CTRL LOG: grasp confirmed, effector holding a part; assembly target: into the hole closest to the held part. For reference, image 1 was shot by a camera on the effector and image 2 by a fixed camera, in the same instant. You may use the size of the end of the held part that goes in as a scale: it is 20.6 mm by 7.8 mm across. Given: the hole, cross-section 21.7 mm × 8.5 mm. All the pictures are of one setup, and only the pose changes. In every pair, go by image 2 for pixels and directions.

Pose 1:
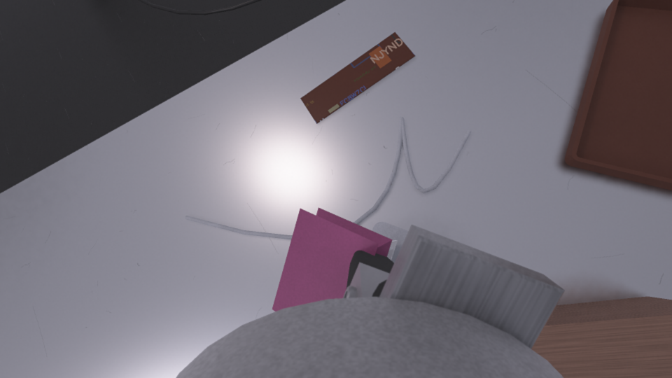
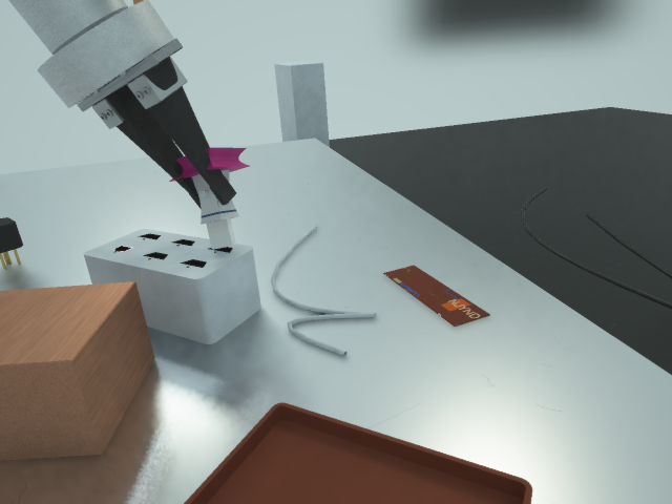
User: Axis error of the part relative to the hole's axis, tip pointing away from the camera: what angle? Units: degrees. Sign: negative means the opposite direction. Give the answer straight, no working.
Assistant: -20
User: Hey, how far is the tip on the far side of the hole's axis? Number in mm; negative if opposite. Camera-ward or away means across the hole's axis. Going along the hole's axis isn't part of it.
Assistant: -4.3
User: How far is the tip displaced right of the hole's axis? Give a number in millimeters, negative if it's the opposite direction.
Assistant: +2.8

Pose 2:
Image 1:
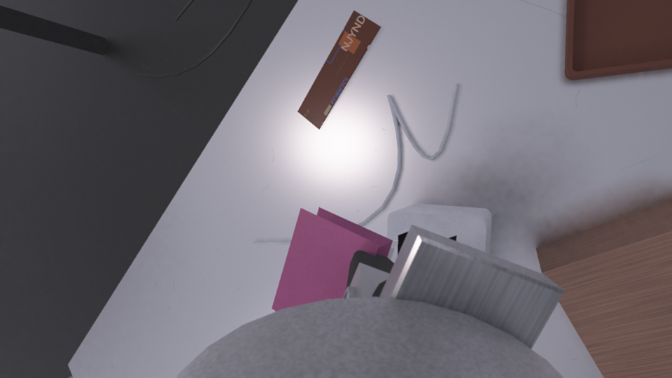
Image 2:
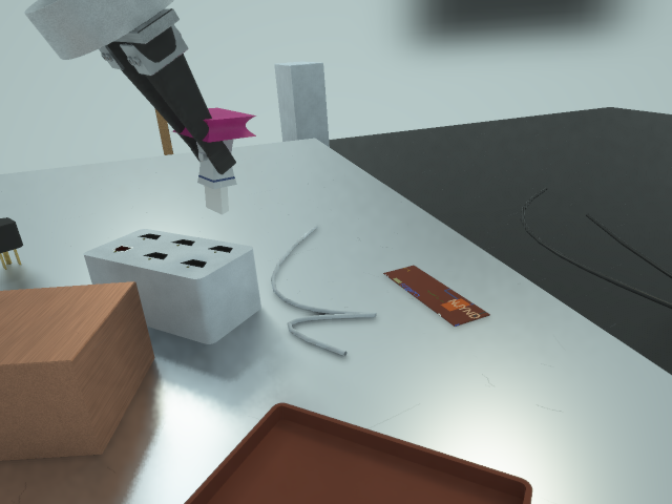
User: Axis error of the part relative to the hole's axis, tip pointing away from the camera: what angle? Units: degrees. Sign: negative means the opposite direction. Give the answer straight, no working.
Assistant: +2
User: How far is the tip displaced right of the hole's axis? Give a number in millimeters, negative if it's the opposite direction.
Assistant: +2.2

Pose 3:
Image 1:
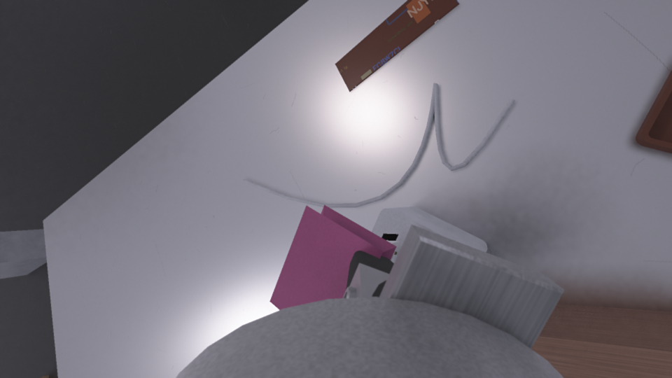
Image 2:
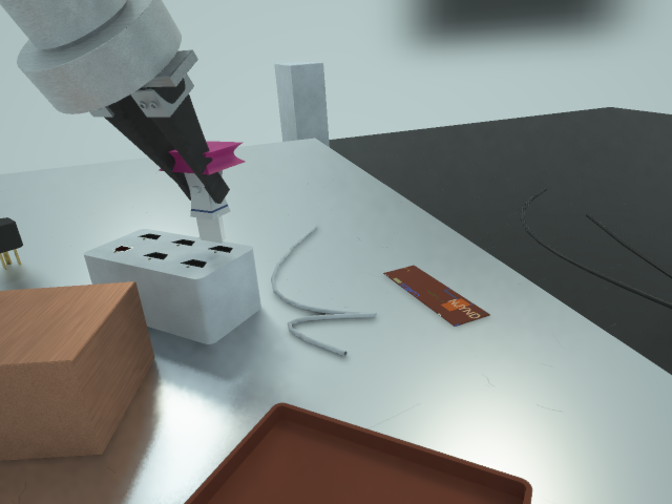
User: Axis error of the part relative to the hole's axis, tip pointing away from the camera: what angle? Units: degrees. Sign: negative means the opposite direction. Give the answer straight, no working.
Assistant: 0
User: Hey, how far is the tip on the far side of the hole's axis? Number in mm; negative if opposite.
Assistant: -3.4
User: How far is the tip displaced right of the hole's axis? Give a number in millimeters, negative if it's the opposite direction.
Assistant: -3.7
